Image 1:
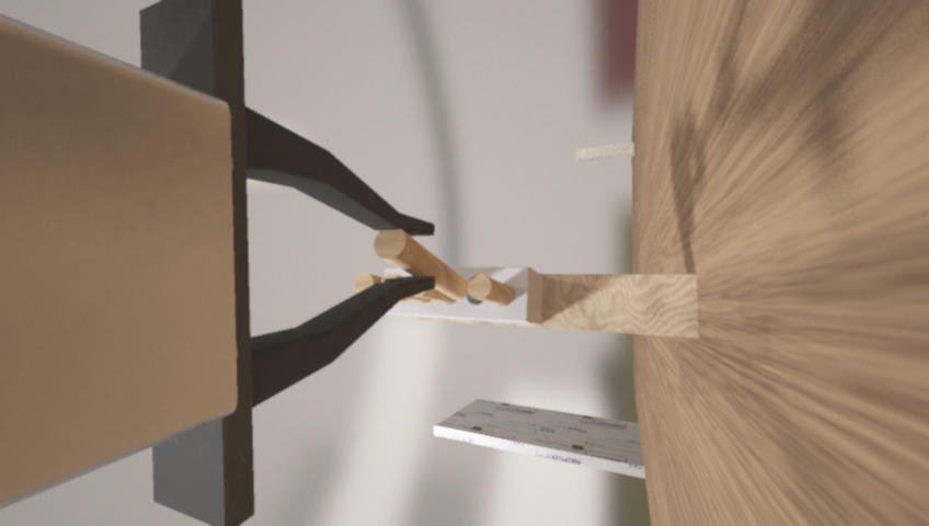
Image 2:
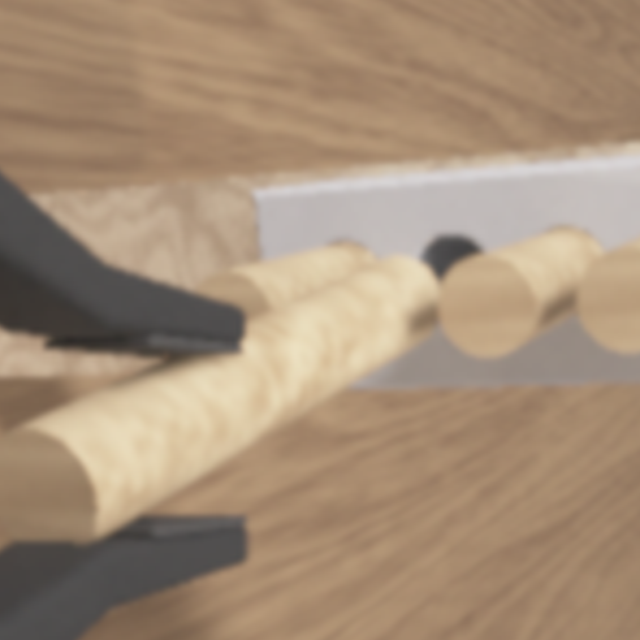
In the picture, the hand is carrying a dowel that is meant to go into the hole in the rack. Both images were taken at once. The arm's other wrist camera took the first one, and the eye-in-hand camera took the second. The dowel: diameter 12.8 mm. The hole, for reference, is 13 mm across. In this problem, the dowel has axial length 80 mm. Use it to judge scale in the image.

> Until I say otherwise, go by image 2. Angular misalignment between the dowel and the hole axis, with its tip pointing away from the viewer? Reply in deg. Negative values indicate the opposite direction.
-7
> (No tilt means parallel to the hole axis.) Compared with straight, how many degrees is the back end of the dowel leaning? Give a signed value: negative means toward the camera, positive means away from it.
+7°
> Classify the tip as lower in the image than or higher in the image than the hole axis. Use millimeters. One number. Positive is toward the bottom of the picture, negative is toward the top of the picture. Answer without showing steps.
0.6
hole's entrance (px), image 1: (476, 294)
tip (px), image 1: (458, 288)
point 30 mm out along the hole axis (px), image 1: (456, 288)
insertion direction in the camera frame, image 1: [0.39, 0.18, 0.90]
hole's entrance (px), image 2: (451, 277)
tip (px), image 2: (400, 301)
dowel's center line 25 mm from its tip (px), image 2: (317, 345)
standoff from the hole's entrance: 25.9 mm
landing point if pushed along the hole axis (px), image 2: (456, 280)
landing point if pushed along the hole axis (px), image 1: (475, 293)
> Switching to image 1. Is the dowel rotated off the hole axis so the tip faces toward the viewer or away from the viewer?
away
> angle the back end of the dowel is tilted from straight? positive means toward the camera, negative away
+4°
